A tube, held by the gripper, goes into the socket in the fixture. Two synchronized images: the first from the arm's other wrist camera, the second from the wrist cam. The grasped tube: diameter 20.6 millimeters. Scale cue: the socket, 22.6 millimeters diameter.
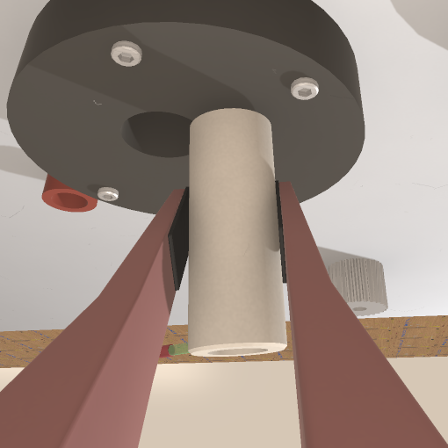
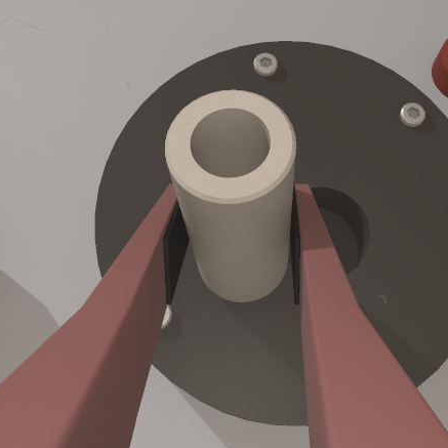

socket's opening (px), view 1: (163, 136)
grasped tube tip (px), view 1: (230, 128)
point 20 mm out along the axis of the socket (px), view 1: (154, 203)
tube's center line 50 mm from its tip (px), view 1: (237, 338)
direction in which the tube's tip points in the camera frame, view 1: [-0.05, -0.89, 0.46]
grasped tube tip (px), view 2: (243, 257)
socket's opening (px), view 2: (323, 231)
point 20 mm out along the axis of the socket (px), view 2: (335, 205)
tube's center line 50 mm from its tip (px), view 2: (231, 149)
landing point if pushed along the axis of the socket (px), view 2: (242, 260)
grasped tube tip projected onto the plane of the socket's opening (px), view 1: (231, 118)

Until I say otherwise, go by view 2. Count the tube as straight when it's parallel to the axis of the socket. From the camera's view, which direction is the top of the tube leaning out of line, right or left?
Left

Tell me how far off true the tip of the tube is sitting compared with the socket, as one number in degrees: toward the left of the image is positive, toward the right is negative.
-5°

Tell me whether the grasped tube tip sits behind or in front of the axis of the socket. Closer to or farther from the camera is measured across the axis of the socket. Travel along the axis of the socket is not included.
in front

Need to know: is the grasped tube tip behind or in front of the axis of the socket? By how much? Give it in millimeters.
in front, 12.1 mm

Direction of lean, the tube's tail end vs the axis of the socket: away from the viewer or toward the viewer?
away

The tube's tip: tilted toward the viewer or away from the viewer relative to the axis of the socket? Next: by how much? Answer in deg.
toward, 5 degrees

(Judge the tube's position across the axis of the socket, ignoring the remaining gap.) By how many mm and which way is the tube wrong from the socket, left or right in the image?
16.4 mm left

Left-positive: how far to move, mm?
-16.4 mm

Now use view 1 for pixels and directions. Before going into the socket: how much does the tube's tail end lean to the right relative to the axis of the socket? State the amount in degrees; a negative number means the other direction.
4

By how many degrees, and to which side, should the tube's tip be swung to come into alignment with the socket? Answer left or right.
4 degrees, right
